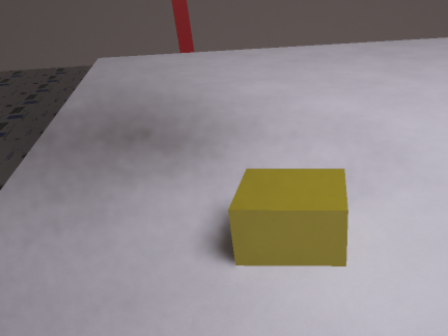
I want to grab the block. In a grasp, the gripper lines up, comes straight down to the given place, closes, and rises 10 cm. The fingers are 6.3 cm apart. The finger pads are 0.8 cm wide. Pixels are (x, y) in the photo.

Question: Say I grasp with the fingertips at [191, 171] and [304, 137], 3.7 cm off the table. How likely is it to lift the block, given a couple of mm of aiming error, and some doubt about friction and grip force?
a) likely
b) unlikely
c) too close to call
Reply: b
